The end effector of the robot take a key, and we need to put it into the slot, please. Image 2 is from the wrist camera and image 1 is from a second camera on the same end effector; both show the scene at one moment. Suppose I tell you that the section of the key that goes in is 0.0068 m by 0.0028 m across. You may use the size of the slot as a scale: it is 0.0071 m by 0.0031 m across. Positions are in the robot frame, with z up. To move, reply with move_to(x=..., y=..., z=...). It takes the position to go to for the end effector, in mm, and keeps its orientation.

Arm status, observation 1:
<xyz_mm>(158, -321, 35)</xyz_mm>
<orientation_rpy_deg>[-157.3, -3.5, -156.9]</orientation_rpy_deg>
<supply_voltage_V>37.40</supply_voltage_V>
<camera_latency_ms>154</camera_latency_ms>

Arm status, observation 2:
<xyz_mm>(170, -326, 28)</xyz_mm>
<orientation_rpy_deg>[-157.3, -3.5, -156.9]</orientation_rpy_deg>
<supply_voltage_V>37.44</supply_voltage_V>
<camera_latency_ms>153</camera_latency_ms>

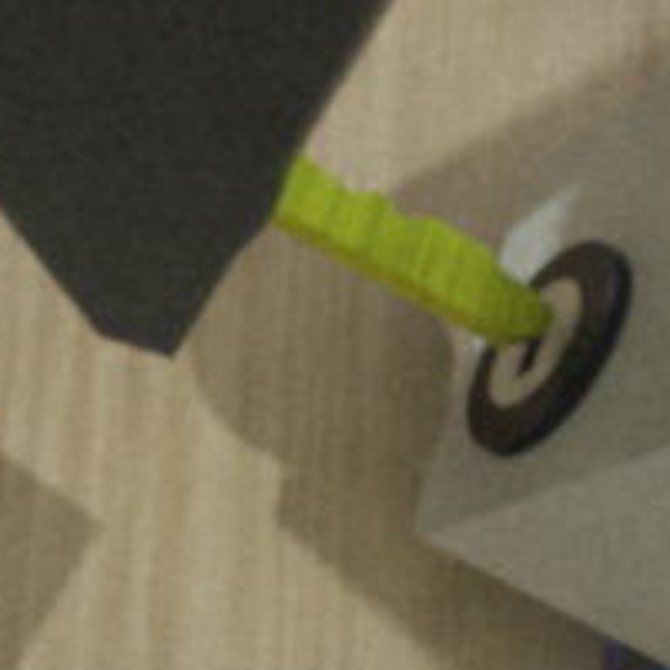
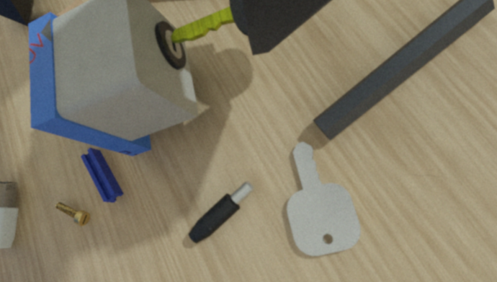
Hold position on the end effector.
move_to(x=170, y=-326, z=28)
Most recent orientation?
[-157.3, -3.5, -156.9]
